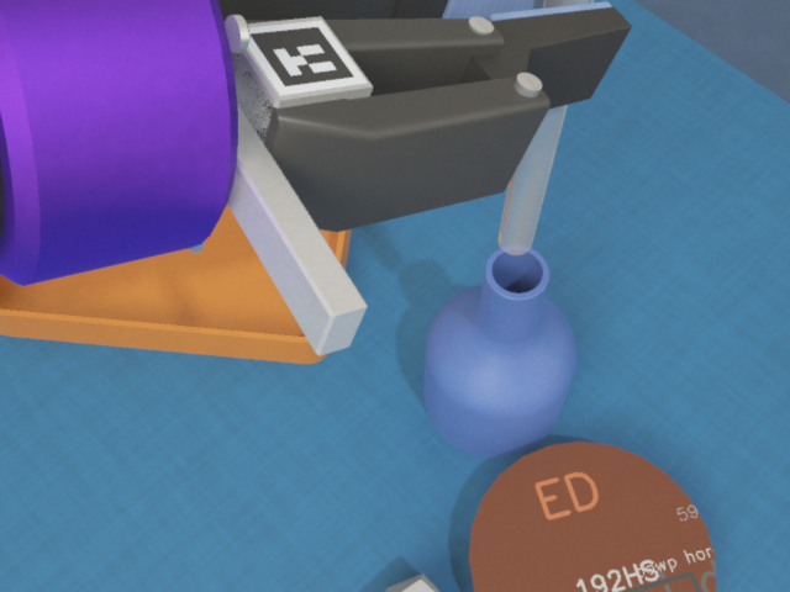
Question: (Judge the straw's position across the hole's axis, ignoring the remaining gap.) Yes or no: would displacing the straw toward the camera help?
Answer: No
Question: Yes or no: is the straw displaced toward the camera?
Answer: Yes
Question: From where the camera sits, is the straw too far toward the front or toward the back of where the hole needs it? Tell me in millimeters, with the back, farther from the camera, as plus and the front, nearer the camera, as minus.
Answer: -7.2 mm
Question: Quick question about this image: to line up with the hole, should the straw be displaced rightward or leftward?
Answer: It should be displaced rightward.
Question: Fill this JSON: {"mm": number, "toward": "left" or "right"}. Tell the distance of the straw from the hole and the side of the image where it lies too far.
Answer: {"mm": 2.4, "toward": "left"}
